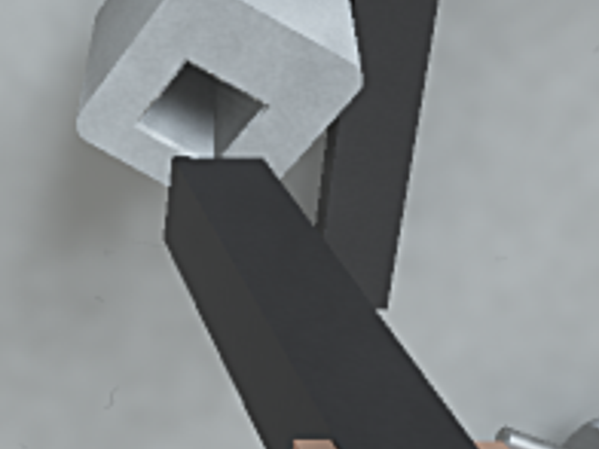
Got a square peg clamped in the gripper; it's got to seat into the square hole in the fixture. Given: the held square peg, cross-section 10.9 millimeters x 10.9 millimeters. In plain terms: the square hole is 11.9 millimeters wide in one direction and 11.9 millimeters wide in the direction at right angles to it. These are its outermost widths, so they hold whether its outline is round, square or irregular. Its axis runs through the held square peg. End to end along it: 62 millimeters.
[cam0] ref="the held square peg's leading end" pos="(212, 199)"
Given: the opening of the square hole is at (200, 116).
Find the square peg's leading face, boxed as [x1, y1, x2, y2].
[163, 156, 263, 240]

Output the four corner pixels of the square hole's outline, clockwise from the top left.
(186, 62), (265, 106), (213, 167), (138, 124)

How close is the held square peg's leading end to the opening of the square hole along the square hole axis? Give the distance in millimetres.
19.7 mm

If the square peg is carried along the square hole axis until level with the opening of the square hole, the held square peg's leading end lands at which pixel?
(214, 107)

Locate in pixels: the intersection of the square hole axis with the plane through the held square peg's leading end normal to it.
(197, 207)

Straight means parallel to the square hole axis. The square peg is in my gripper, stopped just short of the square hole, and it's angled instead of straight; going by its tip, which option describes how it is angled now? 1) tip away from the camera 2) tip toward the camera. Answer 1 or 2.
1

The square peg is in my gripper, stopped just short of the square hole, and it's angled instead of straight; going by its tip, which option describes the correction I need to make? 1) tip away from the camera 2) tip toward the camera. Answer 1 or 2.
2

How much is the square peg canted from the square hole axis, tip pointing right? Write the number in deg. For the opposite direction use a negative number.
-16

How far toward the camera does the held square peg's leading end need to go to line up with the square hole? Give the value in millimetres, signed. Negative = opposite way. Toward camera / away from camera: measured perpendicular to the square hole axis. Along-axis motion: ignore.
-1.4

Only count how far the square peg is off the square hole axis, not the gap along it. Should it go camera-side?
No.

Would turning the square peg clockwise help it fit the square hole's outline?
Yes.
